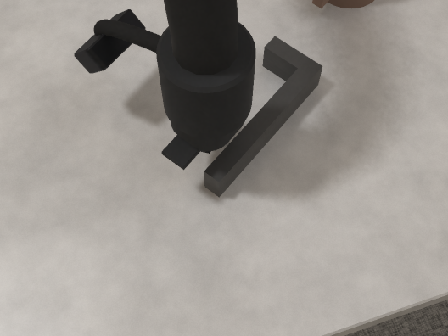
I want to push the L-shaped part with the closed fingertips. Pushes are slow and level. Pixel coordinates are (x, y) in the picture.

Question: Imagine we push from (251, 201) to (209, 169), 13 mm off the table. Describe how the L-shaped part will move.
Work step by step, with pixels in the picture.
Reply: In the picture, it goes mostly left.
The center of mass is at (269, 111).
The push's line passes below the center of mass.
Pushing left, below the center of mass, turns it clockwise.
Answer: It slides, and turns clockwise by about 15° (seen from above).
